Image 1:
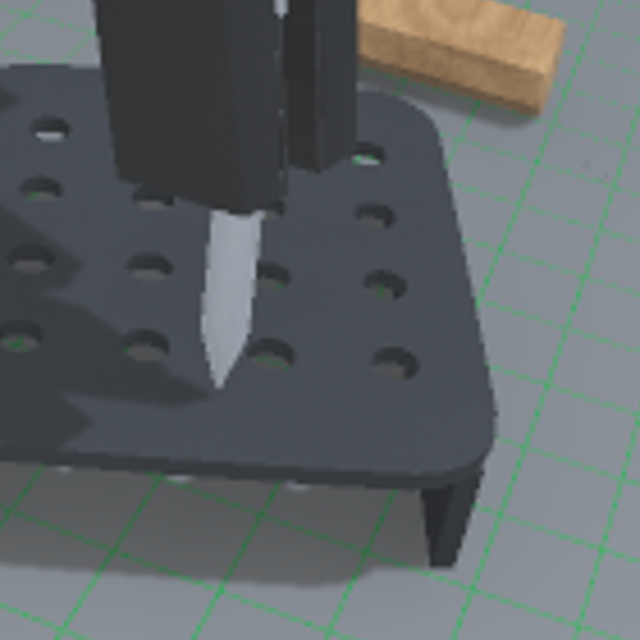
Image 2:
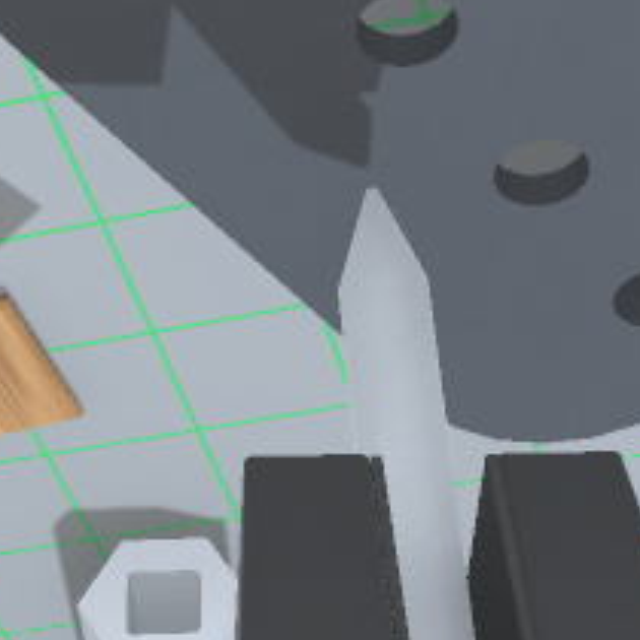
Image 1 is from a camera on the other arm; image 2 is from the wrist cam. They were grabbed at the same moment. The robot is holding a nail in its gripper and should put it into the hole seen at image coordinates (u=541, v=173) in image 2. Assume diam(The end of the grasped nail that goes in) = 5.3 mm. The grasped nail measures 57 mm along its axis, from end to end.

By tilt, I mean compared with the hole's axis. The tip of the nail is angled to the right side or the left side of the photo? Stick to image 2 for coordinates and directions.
It is angled to the left side.
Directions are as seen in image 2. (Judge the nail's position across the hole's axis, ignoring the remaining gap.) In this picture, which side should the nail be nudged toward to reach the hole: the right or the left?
It should be nudged toward the right.
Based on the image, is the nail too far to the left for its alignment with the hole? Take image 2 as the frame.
Yes
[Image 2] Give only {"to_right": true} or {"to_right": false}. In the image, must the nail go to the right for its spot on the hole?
{"to_right": true}
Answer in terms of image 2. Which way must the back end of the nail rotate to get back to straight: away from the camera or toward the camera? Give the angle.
Away from the camera, 3°
